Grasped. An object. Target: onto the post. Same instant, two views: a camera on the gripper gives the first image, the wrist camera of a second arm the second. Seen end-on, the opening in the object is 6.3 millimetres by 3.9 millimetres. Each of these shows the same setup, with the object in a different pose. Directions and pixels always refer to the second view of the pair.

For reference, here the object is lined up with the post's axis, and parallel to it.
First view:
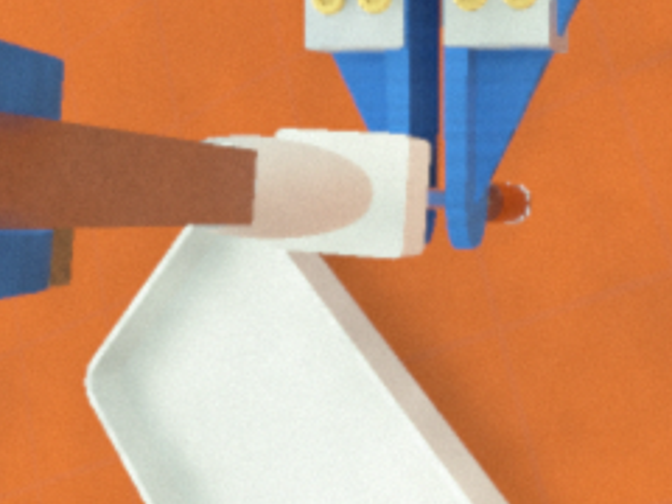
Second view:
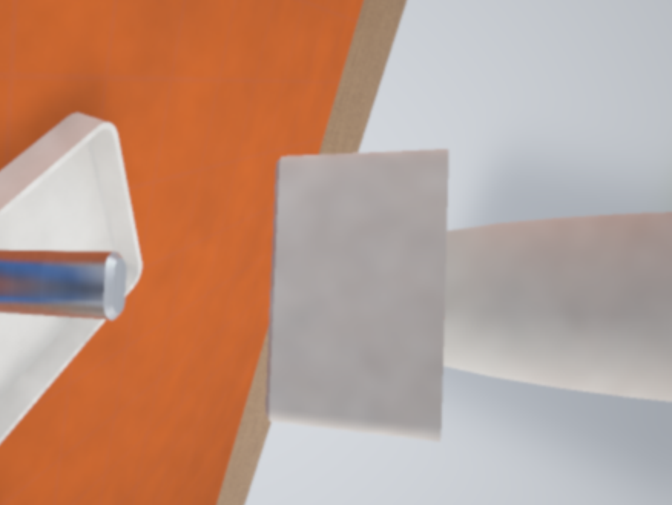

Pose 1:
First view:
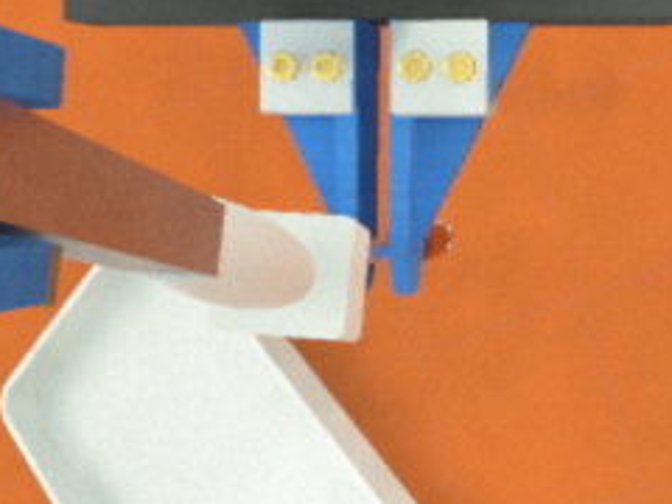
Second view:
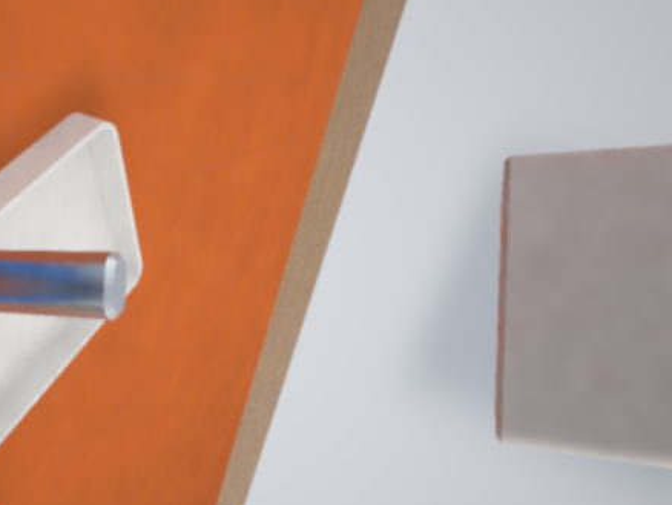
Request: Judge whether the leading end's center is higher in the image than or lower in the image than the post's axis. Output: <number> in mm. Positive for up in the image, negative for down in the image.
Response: -0.1
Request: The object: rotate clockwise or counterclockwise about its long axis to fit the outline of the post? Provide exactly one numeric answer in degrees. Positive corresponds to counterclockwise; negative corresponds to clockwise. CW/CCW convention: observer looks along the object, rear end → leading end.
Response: 0
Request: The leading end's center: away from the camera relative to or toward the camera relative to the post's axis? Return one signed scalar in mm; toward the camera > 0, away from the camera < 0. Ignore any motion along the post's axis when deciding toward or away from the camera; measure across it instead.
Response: -2.0
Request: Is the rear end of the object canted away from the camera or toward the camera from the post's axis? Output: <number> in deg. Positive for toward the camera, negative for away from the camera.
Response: +9
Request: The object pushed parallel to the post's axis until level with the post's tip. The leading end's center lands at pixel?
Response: (129, 287)
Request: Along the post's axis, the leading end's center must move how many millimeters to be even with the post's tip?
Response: 29.5 mm

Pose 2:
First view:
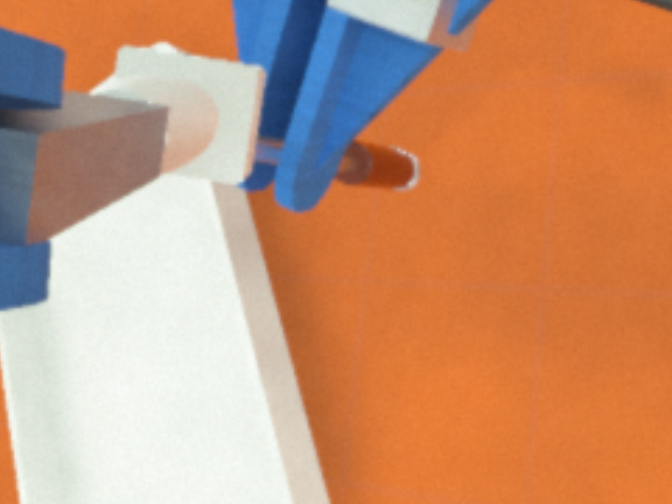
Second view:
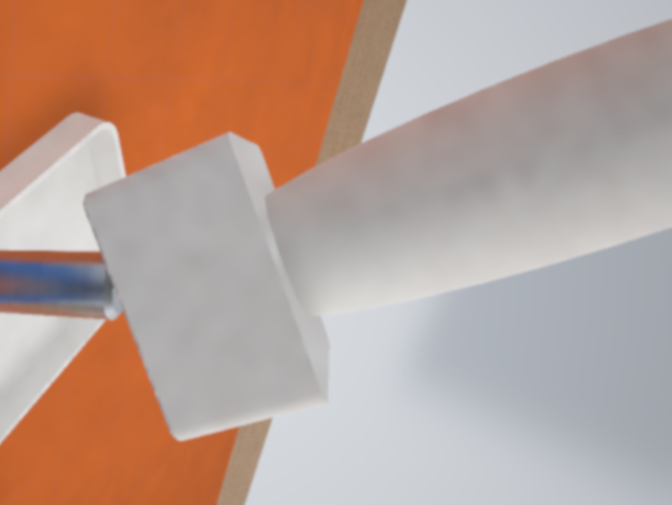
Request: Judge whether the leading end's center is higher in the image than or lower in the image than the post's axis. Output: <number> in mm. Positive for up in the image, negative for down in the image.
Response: -1.0
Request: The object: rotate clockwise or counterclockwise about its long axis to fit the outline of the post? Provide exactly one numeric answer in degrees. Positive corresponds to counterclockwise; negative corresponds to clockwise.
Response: -14
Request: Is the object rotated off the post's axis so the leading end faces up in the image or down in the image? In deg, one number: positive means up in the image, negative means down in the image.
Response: -20
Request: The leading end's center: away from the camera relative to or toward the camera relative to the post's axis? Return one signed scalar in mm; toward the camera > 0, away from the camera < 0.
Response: +3.4
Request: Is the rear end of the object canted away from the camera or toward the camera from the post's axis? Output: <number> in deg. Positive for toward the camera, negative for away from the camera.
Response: -1
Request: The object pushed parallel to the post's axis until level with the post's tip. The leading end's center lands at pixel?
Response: (100, 297)
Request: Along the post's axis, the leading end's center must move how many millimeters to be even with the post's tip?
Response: 5.3 mm
